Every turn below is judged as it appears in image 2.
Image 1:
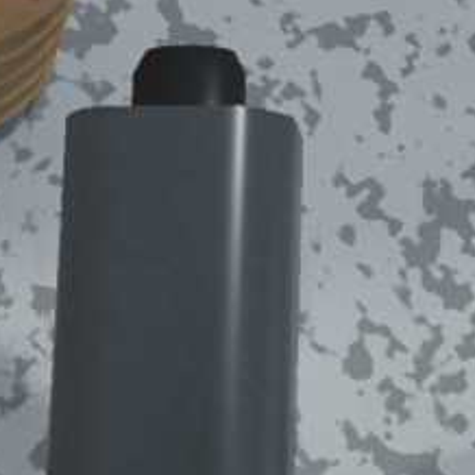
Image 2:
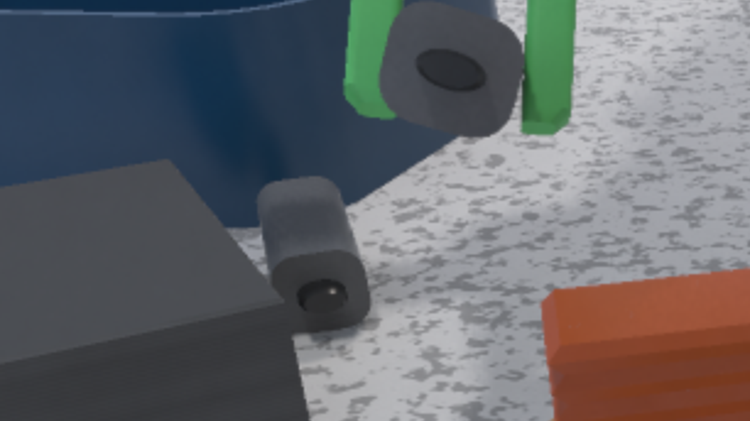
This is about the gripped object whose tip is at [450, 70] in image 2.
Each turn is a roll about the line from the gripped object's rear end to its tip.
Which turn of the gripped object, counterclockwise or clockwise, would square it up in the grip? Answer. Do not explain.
Counterclockwise
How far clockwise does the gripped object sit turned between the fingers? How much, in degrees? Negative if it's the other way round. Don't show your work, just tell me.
10
